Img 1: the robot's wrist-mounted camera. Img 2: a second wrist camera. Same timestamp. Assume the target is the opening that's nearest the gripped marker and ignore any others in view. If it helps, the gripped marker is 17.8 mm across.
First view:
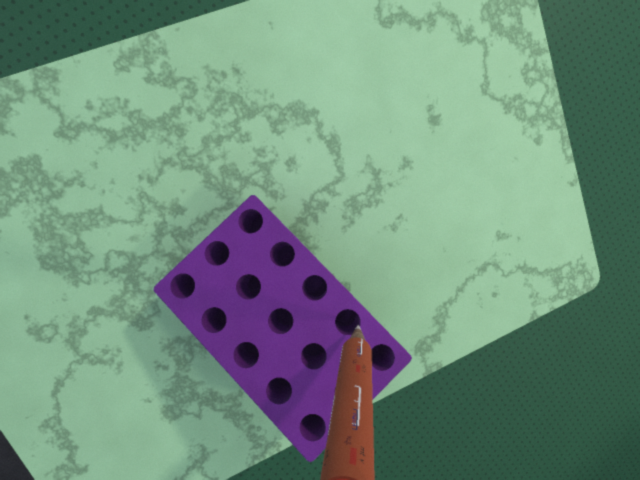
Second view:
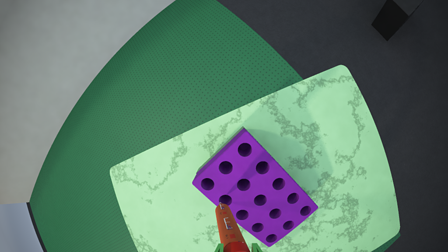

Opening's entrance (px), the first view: (347, 322)
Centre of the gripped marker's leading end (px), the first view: (358, 326)
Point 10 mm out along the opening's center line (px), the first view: (348, 324)
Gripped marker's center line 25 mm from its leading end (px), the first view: (357, 342)
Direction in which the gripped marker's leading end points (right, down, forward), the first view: [0.14, -0.14, 0.98]
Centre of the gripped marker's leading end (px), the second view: (220, 202)
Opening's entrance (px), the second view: (225, 200)
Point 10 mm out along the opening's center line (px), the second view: (225, 203)
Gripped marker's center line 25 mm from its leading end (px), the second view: (221, 207)
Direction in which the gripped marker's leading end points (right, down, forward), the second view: [-0.11, 0.15, 0.98]
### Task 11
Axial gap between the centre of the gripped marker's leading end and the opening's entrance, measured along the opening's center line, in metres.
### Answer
Can't tell exactly from this far: probably 0.0000 to 0.0260 m. A closer look would help.
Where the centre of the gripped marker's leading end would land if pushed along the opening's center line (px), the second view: (220, 199)
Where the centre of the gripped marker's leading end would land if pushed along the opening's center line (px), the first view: (357, 324)
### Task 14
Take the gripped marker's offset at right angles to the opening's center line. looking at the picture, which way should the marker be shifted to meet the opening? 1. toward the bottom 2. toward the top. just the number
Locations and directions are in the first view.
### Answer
2
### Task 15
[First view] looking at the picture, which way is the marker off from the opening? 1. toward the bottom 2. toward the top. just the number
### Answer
1
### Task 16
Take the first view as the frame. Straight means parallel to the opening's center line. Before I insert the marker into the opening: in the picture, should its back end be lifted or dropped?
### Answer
Lifted
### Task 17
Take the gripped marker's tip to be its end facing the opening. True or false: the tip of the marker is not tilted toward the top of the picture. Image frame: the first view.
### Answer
False
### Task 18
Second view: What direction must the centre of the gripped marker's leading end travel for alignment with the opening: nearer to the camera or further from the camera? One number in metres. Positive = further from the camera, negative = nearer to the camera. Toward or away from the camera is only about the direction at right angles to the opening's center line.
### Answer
+0.0011
